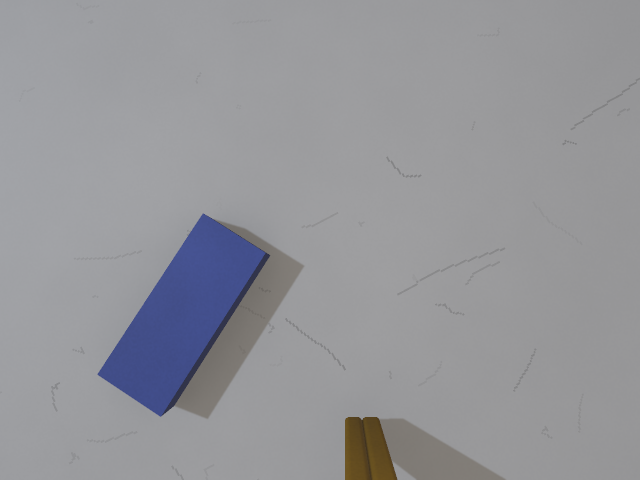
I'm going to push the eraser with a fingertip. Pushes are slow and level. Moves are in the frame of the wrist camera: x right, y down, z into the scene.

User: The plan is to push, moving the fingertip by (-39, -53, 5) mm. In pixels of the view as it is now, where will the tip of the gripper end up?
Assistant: (233, 245)

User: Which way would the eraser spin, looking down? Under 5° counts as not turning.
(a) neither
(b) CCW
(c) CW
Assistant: b
